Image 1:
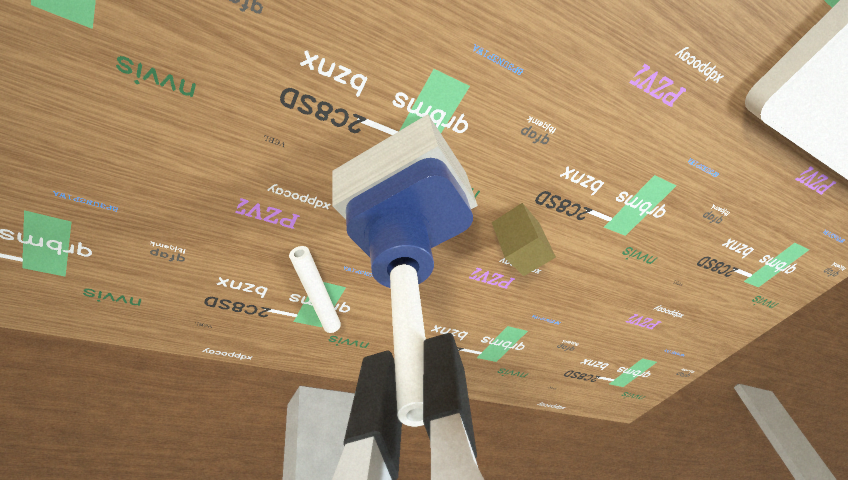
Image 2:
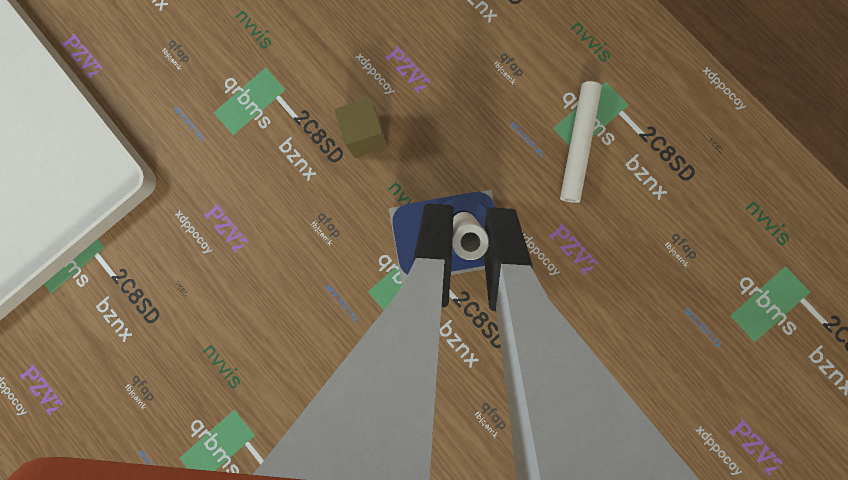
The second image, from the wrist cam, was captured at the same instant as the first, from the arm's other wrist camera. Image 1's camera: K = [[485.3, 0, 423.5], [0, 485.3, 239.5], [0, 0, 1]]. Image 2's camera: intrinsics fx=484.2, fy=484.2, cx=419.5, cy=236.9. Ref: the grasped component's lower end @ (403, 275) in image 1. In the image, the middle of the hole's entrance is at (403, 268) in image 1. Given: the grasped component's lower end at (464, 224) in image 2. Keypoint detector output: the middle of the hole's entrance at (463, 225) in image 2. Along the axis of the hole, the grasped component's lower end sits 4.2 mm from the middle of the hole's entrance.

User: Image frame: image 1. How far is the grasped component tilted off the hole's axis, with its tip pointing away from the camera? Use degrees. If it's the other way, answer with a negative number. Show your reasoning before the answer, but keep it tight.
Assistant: If it were straight, the grasped component would be seen about 48° from end-on
It's seen about 37° from end-on
Its back end leans 48 - 37 = 11° nearer to the camera, so its tip points further from the camera
=> 11

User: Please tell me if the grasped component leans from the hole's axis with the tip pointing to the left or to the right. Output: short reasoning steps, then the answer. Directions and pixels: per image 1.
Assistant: Tip at (403, 275)
50 mm back along its center line: (411, 359)
If it were straight, that would be at (418, 374)
The difference has a component of 5.0 px to the left
At about 2.74 px/mm, that's 5.0 / 2.74 = 1.8 mm
Its back end leans asin(1.8 / 50) = 2° that way, so its tip points to the right
=> right
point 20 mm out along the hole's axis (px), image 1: (408, 302)
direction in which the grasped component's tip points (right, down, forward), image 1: [-0.09, -0.54, 0.84]
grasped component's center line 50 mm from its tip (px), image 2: (467, 234)
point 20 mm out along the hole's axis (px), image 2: (464, 220)
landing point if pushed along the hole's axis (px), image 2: (463, 225)
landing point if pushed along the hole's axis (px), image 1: (402, 268)

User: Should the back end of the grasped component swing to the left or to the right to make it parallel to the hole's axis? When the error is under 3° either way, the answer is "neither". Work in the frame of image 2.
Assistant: neither
